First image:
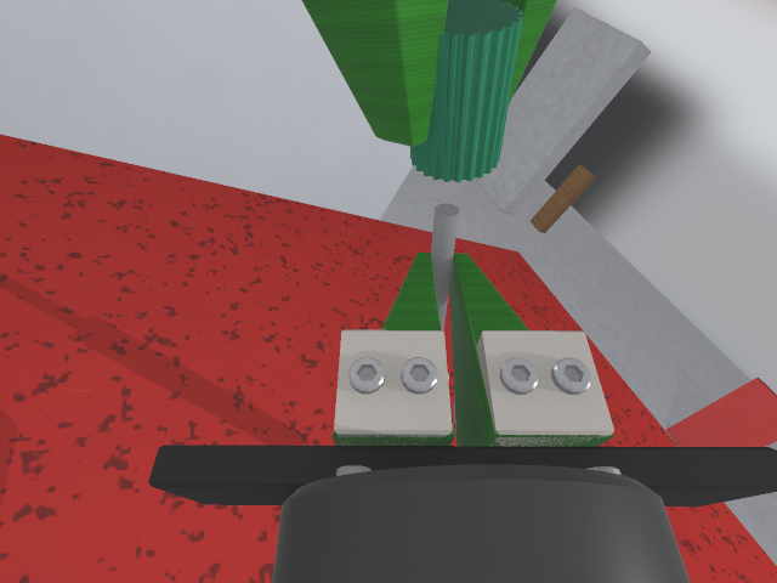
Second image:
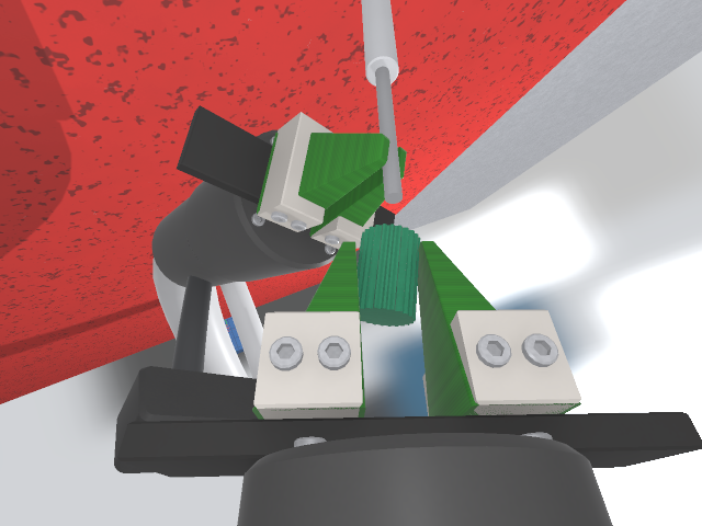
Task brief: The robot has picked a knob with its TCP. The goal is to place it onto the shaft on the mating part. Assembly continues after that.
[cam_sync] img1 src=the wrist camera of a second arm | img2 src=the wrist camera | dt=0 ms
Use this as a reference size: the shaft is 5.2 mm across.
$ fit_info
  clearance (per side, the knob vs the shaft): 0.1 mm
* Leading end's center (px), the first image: (454, 156)
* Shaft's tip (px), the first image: (446, 209)
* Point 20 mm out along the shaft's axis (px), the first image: (457, 111)
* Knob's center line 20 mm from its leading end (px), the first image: (462, 36)
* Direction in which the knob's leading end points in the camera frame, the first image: [0.06, 0.64, 0.77]
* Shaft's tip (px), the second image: (393, 198)
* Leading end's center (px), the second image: (390, 238)
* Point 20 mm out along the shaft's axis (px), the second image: (399, 258)
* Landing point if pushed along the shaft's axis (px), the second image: (387, 202)
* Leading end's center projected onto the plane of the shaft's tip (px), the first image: (448, 215)
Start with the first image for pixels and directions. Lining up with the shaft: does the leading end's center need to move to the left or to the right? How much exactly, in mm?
Left, 0.4 mm
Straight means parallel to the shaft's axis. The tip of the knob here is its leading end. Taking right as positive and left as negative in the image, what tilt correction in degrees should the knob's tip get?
-2°
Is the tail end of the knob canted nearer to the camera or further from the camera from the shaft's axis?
Nearer
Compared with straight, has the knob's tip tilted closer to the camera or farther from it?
Farther from the camera.
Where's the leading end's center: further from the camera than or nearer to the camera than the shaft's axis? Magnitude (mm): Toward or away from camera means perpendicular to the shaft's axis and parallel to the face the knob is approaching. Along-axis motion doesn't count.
Nearer, 2.4 mm
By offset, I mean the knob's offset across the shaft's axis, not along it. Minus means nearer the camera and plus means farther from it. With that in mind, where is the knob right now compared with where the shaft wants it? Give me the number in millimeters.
-2.4 mm
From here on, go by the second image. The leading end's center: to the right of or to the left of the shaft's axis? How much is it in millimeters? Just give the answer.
Left, 1.8 mm
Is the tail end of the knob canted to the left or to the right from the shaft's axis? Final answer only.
Left
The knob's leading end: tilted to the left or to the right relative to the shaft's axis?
Right
